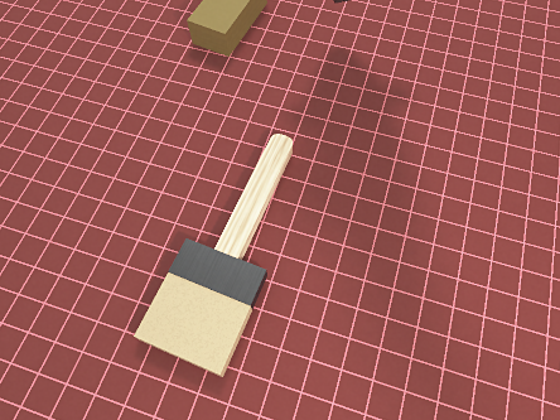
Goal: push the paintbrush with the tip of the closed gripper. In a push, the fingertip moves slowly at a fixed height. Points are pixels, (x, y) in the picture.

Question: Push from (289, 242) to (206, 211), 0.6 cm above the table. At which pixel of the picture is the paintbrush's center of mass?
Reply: (223, 263)

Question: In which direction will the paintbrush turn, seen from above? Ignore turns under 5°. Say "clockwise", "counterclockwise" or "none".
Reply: counterclockwise
